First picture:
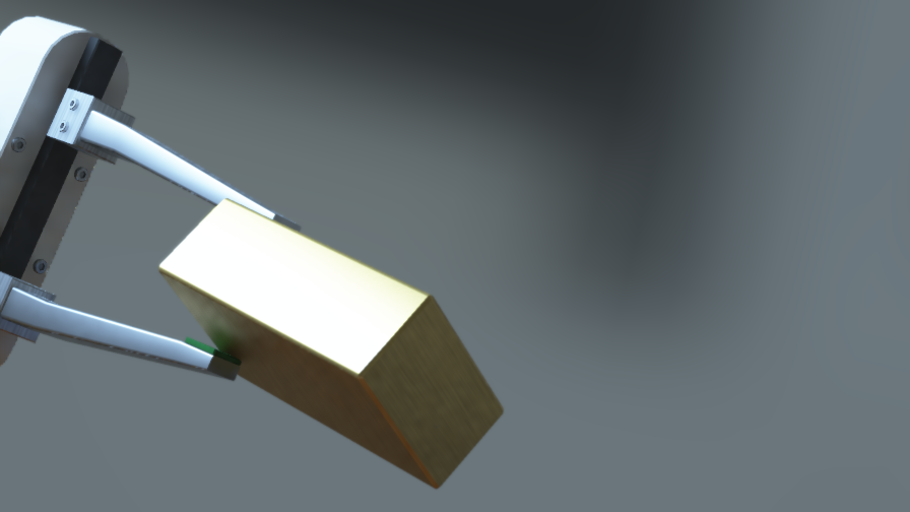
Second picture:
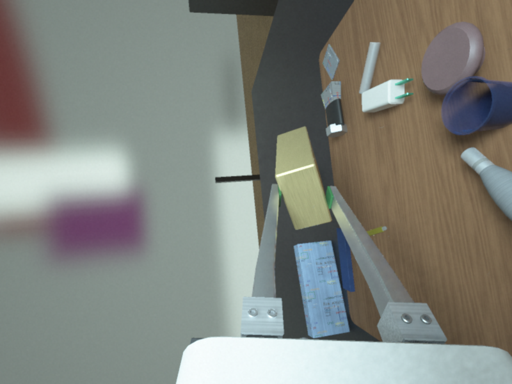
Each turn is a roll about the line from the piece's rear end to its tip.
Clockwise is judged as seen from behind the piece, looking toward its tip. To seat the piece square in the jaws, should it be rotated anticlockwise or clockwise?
clockwise
